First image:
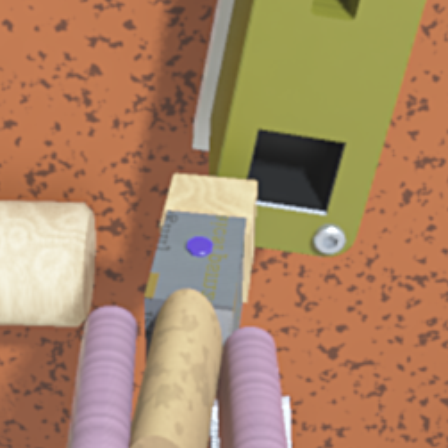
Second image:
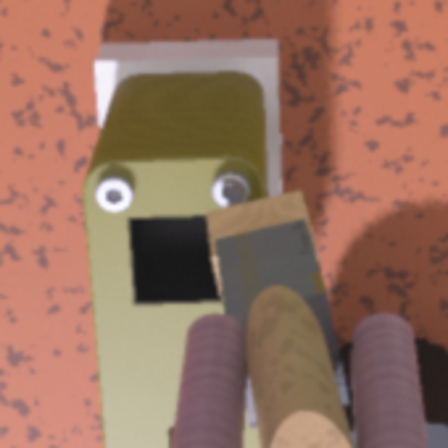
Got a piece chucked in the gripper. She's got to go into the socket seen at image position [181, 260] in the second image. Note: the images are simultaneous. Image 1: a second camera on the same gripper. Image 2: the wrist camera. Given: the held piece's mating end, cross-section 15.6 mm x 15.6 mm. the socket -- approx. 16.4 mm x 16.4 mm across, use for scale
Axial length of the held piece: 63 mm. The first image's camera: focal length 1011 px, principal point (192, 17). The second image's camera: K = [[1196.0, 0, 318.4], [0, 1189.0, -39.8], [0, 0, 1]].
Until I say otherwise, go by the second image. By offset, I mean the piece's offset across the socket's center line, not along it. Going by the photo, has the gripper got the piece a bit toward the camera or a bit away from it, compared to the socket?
A bit toward the camera, 8.3 mm.

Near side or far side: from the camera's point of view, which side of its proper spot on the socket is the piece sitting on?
Near side

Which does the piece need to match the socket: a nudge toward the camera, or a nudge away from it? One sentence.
It needs a nudge away from the camera.

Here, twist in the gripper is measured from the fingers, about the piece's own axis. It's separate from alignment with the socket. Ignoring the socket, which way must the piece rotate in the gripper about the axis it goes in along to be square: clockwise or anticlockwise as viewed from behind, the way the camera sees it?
clockwise

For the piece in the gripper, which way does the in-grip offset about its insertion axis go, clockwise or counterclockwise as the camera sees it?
counterclockwise

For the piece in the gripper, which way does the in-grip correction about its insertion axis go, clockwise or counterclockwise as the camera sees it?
clockwise

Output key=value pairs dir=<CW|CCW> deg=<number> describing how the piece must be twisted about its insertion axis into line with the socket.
dir=CW deg=8.9

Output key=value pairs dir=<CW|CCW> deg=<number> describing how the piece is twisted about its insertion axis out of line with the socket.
dir=CCW deg=8.9

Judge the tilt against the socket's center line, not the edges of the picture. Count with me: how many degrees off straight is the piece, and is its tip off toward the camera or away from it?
3.8 degrees, away from the camera.

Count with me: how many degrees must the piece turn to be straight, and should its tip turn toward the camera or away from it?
3.8 degrees, toward the camera.

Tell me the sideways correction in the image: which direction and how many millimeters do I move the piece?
Left, 13.2 mm

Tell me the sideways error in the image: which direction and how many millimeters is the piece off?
Right, 13.2 mm

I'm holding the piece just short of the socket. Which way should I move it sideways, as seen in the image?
Left.

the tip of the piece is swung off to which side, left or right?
left

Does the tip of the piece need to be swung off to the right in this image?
Yes.

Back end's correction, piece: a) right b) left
b
